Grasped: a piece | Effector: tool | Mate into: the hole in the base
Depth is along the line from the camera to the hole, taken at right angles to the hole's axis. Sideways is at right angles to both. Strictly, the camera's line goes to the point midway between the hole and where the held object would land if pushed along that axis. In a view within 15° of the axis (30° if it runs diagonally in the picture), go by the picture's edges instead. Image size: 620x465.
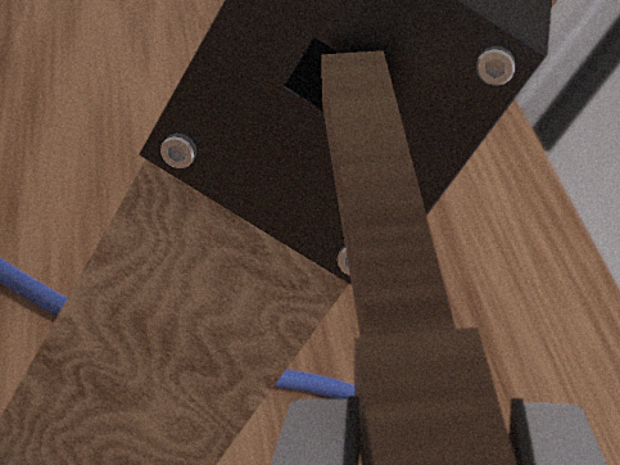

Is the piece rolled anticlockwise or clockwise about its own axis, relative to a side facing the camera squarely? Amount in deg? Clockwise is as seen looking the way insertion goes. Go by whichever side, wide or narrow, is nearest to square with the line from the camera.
10° clockwise

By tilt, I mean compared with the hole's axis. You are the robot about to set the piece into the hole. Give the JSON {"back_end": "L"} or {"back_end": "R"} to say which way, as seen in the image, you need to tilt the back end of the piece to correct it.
{"back_end": "L"}

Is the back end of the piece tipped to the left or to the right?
right

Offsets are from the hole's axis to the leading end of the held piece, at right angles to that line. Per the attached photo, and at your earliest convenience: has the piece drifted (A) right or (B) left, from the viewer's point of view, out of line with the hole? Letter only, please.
A

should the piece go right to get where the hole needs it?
no

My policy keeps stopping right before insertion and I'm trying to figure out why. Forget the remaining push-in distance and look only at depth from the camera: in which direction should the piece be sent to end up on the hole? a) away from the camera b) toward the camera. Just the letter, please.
a

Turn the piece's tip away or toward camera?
away

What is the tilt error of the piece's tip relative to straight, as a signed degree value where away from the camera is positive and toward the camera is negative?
-2°

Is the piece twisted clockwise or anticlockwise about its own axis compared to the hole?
Anticlockwise

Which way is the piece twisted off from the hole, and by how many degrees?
Counterclockwise, 30°
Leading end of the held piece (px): [352, 78]
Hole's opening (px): [325, 79]
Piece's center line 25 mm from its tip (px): [373, 181]
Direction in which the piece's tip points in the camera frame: [-0.13, -0.60, 0.79]
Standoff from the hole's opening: 2.4 mm
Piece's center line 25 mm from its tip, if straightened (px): [315, 148]
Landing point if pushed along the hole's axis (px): [355, 72]
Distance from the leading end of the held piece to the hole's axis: 5.0 mm
